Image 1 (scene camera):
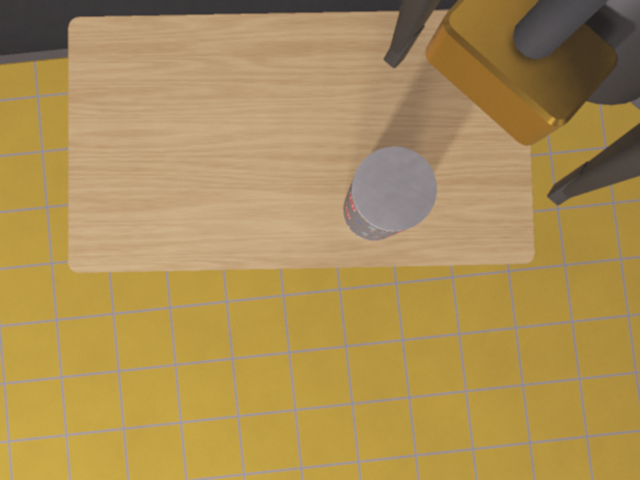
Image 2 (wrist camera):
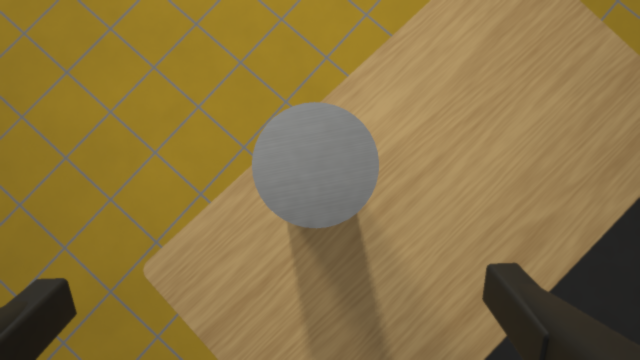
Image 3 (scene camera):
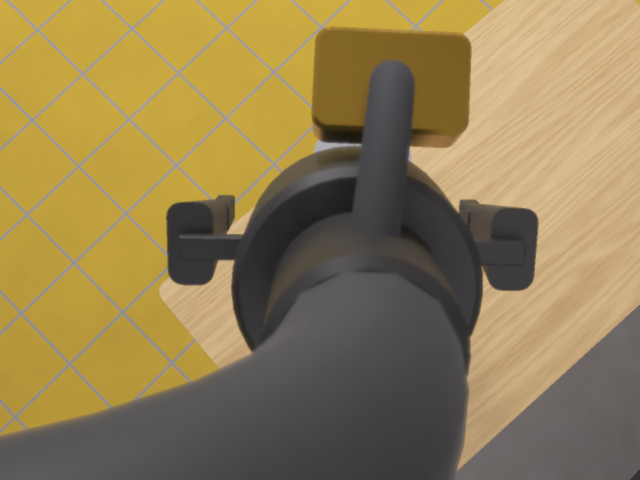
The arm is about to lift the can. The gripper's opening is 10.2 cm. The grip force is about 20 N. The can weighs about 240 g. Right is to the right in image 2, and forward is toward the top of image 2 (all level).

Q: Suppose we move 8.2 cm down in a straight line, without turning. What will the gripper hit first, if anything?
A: Nothing
